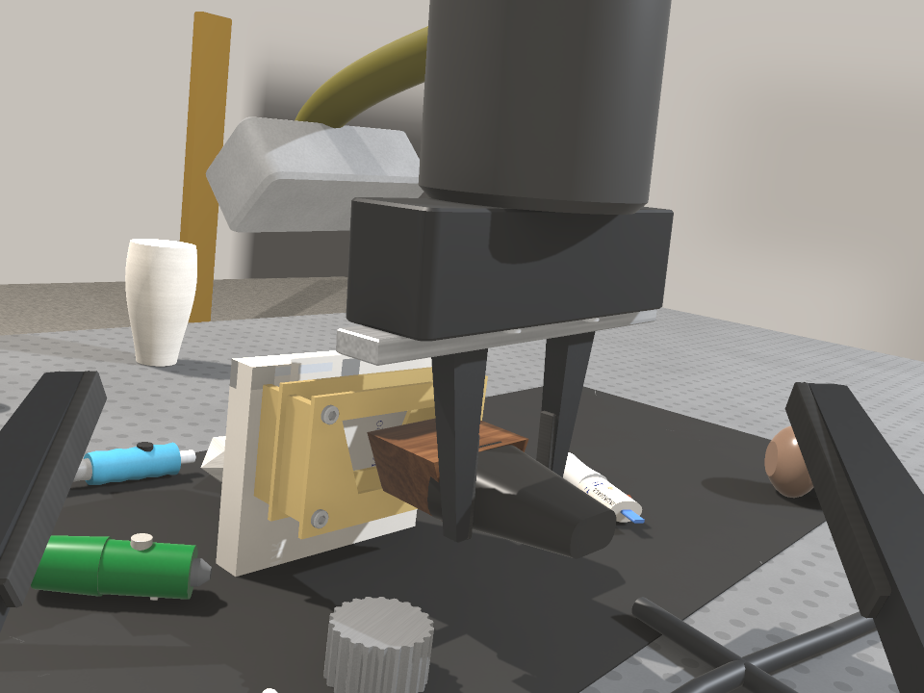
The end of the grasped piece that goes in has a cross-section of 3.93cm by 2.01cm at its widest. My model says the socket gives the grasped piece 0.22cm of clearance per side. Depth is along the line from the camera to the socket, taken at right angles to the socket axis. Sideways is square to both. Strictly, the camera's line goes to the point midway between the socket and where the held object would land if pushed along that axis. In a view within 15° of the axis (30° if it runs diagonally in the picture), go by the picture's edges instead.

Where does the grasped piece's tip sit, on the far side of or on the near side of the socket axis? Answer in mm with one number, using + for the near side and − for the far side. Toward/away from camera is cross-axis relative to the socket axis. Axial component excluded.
-4

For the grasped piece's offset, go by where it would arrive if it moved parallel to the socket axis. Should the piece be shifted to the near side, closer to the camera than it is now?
Yes

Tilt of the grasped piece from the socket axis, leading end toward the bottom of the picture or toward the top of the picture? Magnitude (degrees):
Up, 1°

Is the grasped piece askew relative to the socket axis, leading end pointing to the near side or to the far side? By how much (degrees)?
Far side, 2°

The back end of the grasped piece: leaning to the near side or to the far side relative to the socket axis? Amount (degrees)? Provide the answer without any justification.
Near side, 2°

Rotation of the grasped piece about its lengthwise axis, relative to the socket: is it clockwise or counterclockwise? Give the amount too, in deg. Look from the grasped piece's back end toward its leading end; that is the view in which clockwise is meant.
Counterclockwise, 3°

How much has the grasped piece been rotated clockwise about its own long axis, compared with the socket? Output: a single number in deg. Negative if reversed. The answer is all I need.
-3
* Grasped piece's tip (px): (411, 451)
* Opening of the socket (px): (395, 449)
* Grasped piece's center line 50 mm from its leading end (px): (530, 505)
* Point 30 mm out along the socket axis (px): (464, 479)
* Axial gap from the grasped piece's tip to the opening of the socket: 3 mm
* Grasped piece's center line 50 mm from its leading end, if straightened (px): (535, 504)
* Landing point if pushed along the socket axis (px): (405, 448)
